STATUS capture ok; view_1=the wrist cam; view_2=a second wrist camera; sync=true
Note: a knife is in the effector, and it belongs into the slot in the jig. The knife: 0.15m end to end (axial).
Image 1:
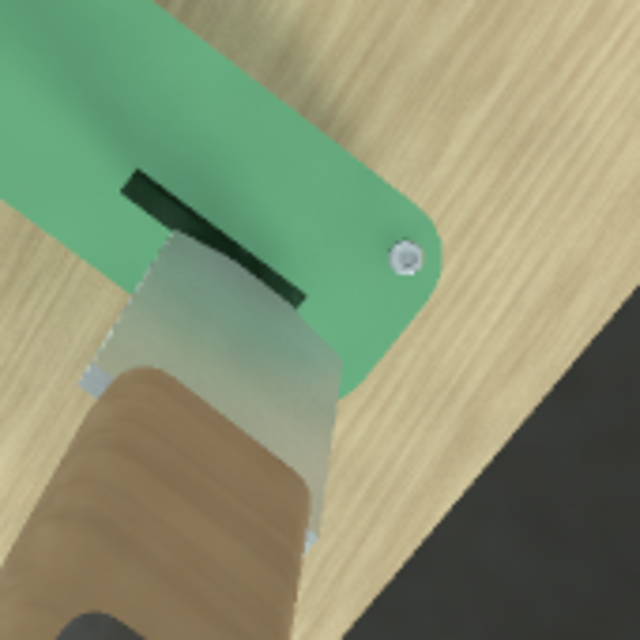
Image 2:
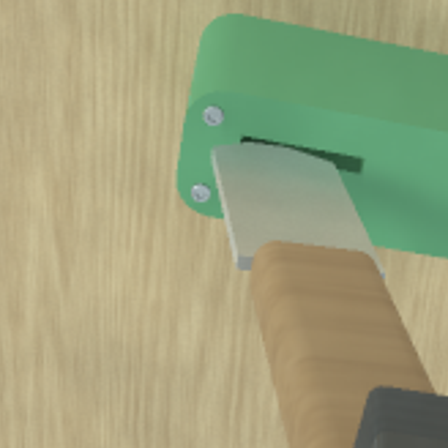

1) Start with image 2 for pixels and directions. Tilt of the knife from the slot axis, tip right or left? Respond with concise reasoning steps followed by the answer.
Tip at (268, 147)
50 mm back along its center line: (301, 242)
If it were straight, that would be at (259, 279)
The difference has a component of 40.9 px right
At about 5.99 px/mm, that's 40.9 / 5.99 = 6.8 mm
Its tail end leans asin(6.8 / 50) = 8° that way, so its tip points left
Final answer: Left
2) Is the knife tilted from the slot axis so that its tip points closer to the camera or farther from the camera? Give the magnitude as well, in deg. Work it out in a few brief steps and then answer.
Tip at (268, 147)
50 mm back along its center line: (301, 242)
If it were straight, that would be at (259, 279)
The difference has a component of 35.6 px closer to the camera
At about 5.17 px/mm, that's 35.6 / 5.17 = 6.9 mm
Its tail end leans asin(6.9 / 50) = 8° that way, so its tip points farther from the camera
Final answer: Farther, 8°
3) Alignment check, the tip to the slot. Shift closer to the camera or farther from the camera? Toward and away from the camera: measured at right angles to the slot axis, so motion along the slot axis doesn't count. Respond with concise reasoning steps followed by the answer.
Tip at (268, 147), slot at (302, 154)
Gap along the axis ≈ 1.0 mm
Pushed straight in, it lands at (268, 145)
Its miss has a component of 7.7 px closer to the camera
Scale that way ≈ 4.57 px/mm
Offset = 7.7 / 4.57 = 1.7 mm
Final answer: Farther
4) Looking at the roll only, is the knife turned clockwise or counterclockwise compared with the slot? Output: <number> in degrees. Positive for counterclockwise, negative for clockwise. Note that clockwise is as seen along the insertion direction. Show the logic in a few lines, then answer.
Across its tip, its midline runs from (248, 144) to (287, 150)
Matched to the slot, that would run from (248, 144) to (287, 150)
So it's rolled about 0°
Final answer: 0
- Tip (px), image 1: (258, 286)
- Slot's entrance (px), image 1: (214, 244)
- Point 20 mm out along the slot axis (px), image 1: (229, 275)
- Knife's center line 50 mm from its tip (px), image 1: (213, 418)
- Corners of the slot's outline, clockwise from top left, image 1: (137, 167), (308, 295), (289, 319), (118, 192)
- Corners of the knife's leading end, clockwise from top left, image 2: (249, 142), (288, 147), (287, 153), (248, 147)
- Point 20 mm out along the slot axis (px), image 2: (301, 202)
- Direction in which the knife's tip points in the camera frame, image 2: [-0.15, -0.49, 0.86]
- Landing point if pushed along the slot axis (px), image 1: (257, 284)
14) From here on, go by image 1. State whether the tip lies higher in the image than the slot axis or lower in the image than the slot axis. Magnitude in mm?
Lower, 4.7 mm
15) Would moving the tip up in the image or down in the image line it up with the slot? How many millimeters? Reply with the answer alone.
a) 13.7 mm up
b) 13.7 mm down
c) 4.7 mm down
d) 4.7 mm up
d
